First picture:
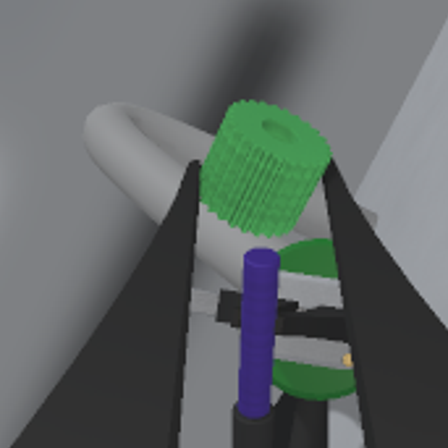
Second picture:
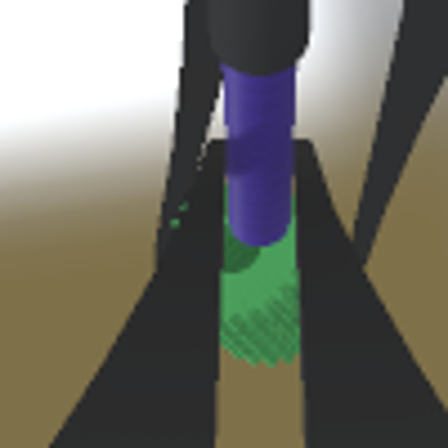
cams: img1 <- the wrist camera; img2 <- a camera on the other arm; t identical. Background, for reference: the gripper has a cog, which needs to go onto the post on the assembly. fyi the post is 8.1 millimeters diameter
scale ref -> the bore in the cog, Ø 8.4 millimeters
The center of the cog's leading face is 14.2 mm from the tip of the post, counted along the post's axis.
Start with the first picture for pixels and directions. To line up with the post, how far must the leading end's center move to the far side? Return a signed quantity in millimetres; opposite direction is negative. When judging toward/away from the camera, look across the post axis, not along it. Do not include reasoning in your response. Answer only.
+1.8

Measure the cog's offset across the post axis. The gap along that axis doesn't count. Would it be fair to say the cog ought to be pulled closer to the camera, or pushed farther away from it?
pushed

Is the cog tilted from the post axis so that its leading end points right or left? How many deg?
left, 21°

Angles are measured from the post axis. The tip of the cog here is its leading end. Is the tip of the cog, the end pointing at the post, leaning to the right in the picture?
No
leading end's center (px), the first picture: [245, 202]
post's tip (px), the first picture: [261, 255]
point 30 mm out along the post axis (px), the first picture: [268, 131]
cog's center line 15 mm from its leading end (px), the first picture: [274, 144]
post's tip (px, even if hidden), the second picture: [259, 221]
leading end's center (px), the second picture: [234, 247]
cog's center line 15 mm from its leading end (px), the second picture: [271, 288]
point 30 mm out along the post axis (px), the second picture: [259, 305]
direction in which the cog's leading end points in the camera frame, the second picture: [-0.36, -0.52, -0.78]
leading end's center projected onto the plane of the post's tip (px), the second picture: [232, 203]
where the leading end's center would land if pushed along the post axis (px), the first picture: [243, 259]
